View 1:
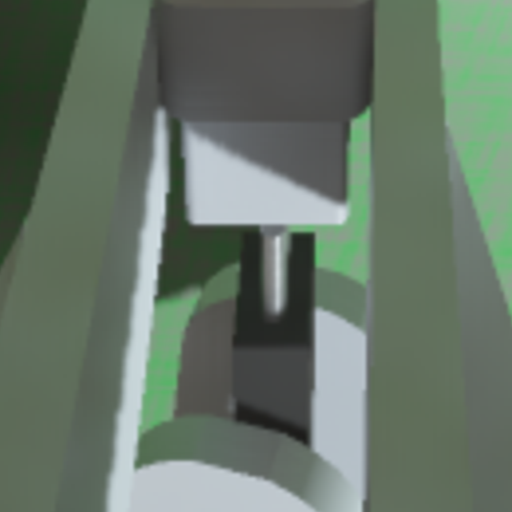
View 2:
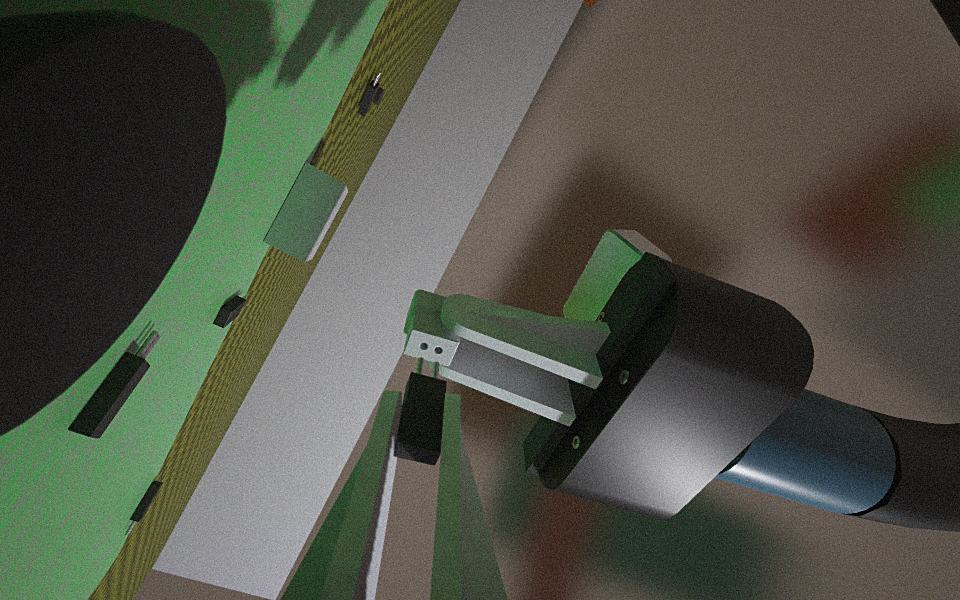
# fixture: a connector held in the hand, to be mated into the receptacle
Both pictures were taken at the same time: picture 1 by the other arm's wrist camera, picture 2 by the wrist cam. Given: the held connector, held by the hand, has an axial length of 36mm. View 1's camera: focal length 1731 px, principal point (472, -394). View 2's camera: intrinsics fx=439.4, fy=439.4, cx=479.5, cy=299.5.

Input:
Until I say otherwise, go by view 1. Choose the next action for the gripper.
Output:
It's lined up and straight, so slide it straight in.
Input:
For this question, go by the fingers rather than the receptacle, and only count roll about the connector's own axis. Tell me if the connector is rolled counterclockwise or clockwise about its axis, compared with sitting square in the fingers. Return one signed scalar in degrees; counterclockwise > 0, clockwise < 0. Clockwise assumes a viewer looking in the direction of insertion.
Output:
-15
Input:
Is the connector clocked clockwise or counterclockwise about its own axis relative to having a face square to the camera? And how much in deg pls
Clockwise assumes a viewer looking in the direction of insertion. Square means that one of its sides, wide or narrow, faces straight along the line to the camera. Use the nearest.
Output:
Counterclockwise, 4 deg
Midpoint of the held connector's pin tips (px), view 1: (274, 200)
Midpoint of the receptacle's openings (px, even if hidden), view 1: (273, 139)
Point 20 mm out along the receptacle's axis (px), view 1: (274, 314)
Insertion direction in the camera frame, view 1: [0.05, -0.87, -0.50]
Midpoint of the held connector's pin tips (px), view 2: (428, 361)
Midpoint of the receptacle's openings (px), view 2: (430, 348)
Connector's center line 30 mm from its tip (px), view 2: (419, 435)
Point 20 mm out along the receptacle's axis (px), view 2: (425, 390)
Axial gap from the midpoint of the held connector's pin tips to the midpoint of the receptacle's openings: 6.8 mm
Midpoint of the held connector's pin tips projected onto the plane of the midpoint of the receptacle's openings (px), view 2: (430, 348)
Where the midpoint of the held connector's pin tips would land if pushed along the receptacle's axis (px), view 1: (274, 138)
